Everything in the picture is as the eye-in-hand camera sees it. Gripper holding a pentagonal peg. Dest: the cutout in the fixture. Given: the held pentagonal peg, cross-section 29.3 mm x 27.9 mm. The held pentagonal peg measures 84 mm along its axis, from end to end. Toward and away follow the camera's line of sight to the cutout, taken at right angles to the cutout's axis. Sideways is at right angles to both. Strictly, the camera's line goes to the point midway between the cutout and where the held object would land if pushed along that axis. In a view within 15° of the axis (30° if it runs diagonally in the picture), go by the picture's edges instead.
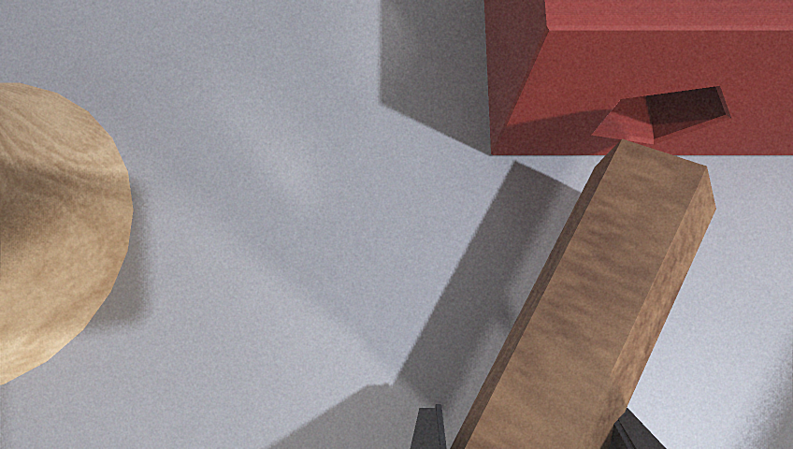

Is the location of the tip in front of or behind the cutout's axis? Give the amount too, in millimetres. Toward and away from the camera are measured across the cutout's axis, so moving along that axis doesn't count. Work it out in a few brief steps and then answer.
Tip at [655, 177], cutout at [661, 118]
Gap along the axis ≈ 15.5 mm
Pushed straight in, it lands at [648, 117]
Its miss has a component of 2.9 px toward the viewer
Scale that way ≈ 1.6 px/mm
Offset = 2.9 / 1.6 = 1.8 mm
So: in front, 1.8 mm
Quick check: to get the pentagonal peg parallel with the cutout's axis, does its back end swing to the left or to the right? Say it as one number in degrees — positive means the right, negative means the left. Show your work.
Tip at [655, 177]
50 mm back along its center line: [564, 366]
If it were straight, that would be at [682, 397]
The difference has a component of 110.1 px to the left
At about 4.91 px/mm, that's 110.1 / 4.91 = 22.4 mm
Its back end leans asin(22.4 / 50) = 27° that way, so its tip points to the right
So: 27
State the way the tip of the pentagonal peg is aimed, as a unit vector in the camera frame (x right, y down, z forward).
[0.50, -0.84, 0.21]
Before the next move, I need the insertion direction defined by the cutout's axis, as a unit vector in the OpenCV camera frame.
[0.00, -0.97, 0.25]
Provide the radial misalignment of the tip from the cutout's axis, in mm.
3.4 mm
